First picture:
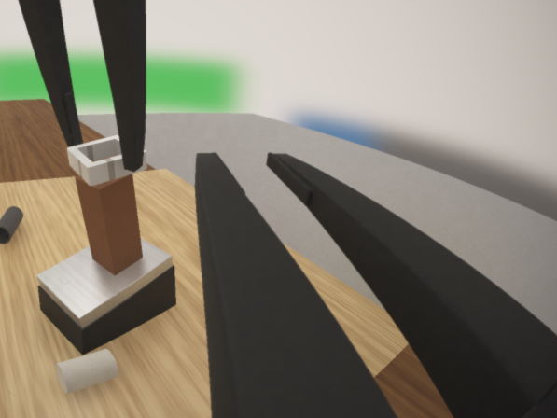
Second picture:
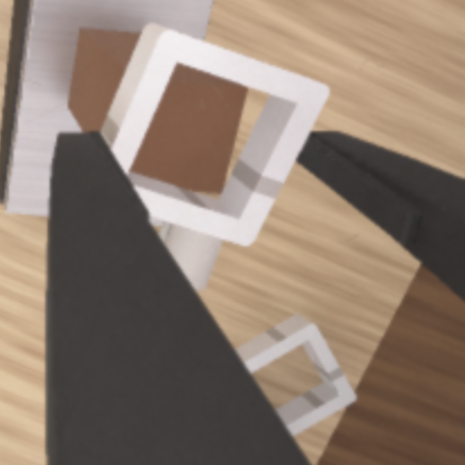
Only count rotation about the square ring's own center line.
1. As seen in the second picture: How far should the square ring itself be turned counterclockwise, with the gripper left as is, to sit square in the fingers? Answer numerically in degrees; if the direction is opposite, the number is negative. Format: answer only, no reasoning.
19
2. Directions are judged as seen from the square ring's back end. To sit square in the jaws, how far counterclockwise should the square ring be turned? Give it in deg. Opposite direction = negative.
19
